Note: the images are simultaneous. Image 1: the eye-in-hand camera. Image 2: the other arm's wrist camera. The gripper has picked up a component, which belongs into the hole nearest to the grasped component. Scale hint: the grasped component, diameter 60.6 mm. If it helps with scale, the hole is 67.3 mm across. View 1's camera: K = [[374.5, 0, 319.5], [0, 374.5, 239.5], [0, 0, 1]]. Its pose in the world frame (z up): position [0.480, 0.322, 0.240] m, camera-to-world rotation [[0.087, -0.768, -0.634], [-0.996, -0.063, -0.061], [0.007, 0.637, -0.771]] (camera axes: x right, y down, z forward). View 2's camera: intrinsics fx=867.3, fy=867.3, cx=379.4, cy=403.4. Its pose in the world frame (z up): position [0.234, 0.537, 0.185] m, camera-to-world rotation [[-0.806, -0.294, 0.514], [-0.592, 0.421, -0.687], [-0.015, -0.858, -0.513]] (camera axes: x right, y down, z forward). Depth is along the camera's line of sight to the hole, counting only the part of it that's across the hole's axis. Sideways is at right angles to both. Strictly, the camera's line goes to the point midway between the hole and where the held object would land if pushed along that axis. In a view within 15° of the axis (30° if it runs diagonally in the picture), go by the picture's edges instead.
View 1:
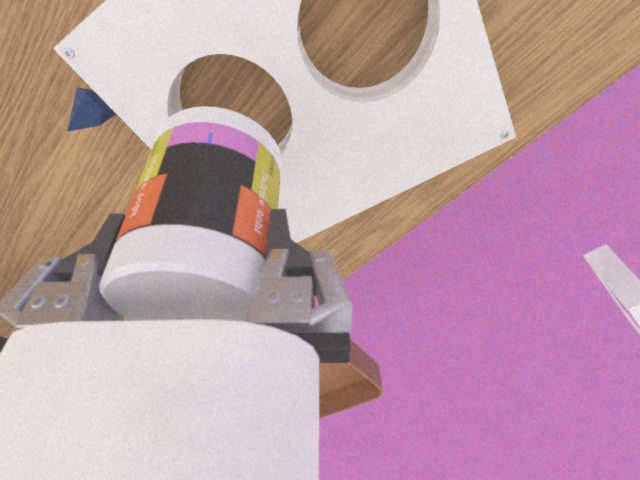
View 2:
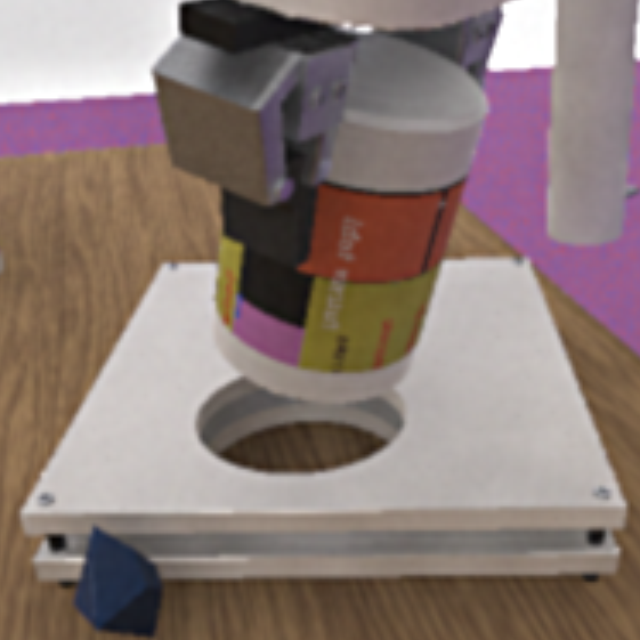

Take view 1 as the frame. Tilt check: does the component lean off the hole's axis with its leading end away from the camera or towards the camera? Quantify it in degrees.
towards, 14°

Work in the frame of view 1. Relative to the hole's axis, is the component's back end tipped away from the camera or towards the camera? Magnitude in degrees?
away, 14°

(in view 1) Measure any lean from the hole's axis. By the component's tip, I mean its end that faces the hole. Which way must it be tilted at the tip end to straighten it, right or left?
right

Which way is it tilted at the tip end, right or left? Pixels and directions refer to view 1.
left

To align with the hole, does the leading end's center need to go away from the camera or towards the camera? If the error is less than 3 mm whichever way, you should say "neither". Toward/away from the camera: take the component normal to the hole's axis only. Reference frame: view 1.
towards

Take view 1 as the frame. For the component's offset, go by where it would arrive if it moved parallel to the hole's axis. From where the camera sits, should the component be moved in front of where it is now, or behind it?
in front

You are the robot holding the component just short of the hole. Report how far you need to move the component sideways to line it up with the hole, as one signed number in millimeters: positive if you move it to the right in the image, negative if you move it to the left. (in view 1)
-2.8 mm

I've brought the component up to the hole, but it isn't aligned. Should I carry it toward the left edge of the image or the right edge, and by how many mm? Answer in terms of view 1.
The left edge, 2.8 mm
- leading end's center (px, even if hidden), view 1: (221, 156)
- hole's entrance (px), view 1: (230, 120)
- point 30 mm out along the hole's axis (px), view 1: (220, 144)
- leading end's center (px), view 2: (313, 341)
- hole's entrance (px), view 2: (301, 413)
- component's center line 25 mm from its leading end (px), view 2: (327, 270)
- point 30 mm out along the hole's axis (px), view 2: (295, 328)
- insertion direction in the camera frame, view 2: [0.01, 0.86, 0.51]
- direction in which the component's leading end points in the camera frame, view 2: [-0.21, 0.75, 0.63]
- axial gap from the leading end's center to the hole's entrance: 28.0 mm
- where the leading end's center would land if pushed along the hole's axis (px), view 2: (318, 420)
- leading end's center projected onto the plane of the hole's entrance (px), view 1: (231, 132)

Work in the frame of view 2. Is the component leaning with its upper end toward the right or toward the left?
Its upper end is leaning toward the right.

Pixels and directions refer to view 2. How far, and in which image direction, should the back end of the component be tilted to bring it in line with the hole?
12° to the left
